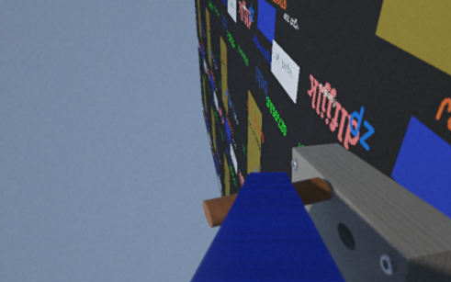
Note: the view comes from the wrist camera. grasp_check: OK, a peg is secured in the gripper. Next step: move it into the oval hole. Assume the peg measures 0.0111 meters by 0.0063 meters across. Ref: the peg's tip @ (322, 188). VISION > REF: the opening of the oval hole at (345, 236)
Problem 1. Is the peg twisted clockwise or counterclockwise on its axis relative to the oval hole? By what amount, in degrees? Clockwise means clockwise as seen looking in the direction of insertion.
Clockwise, 4°
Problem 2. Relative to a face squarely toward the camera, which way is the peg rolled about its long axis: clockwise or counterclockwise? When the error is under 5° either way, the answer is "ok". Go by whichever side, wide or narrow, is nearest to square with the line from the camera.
Clockwise
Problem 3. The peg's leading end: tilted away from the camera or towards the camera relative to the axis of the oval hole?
Away
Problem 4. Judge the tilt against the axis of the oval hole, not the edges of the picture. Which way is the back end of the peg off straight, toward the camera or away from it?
Toward the camera, by 6°.
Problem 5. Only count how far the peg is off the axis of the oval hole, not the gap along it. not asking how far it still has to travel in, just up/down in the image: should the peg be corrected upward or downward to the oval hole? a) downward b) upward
a
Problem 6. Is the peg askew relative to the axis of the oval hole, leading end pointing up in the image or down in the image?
Up
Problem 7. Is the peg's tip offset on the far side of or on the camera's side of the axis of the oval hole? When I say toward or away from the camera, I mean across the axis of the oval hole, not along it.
Far side
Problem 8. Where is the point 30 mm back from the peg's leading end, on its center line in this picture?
(233, 208)
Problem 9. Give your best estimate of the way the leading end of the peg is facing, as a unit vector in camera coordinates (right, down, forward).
[0.92, -0.18, 0.34]
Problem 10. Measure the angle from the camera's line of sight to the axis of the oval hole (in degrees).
65°
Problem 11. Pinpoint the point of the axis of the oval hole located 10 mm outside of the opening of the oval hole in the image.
(314, 241)
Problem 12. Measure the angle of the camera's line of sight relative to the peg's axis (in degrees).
61°
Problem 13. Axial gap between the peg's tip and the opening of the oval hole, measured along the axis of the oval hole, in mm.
2.5 mm
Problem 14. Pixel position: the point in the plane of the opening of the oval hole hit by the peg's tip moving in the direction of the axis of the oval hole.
(329, 187)
